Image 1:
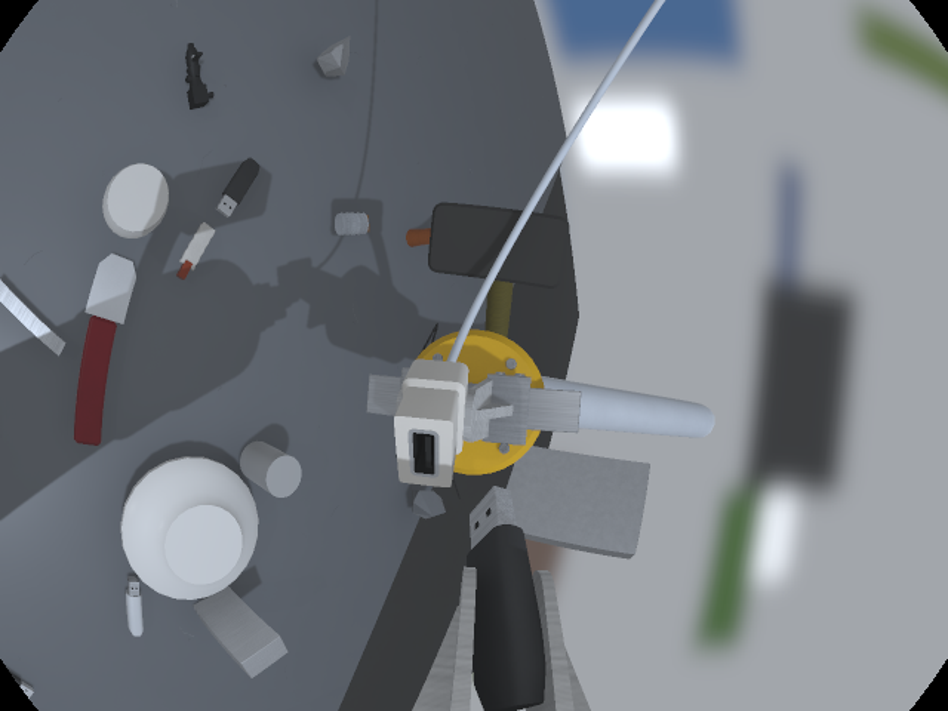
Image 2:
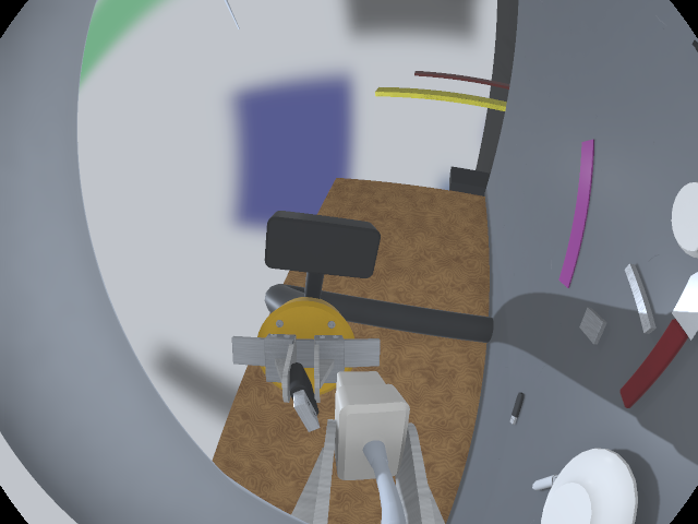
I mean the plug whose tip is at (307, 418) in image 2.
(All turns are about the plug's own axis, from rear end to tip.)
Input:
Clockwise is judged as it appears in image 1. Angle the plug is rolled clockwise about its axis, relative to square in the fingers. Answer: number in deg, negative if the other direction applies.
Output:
+24
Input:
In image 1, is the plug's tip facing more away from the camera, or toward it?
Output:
away
